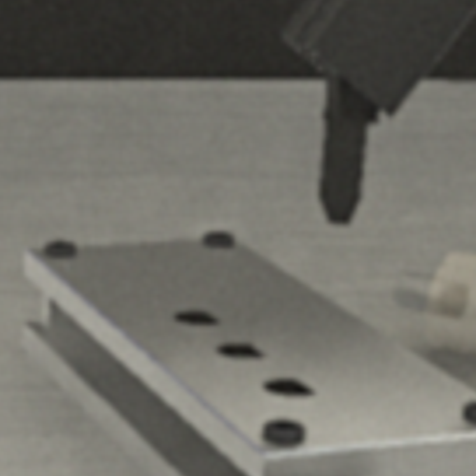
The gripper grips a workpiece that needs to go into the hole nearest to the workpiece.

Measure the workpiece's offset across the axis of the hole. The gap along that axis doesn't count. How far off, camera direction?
4.4 mm too far from the camera.
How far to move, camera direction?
4.4 mm toward the camera.
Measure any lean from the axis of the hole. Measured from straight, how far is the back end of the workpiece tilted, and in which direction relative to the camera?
7°, away from the camera
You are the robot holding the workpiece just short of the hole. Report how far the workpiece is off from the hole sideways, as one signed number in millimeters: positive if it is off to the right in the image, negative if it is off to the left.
+4.9 mm
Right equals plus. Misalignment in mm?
4.9 mm
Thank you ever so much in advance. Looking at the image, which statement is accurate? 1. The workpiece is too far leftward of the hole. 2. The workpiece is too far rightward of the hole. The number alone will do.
2
